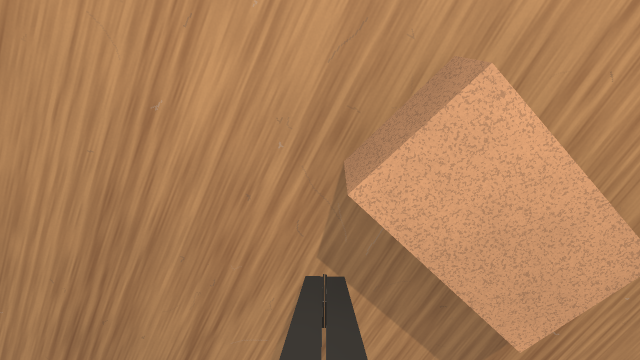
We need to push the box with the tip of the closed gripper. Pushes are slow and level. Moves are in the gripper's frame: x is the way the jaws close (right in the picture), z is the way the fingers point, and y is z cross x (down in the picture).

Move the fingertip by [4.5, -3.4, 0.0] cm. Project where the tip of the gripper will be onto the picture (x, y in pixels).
[444, 214]

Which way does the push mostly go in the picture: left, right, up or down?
right

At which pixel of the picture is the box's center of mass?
[488, 208]

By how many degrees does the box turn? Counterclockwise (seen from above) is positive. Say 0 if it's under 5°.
0

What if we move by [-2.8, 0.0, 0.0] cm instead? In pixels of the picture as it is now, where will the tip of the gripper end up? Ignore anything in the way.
[255, 285]
